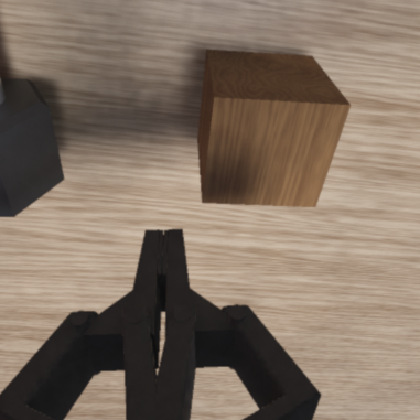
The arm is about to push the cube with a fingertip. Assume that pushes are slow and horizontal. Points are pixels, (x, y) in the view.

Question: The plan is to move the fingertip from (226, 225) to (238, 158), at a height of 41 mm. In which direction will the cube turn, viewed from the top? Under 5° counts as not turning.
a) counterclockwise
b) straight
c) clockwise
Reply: c
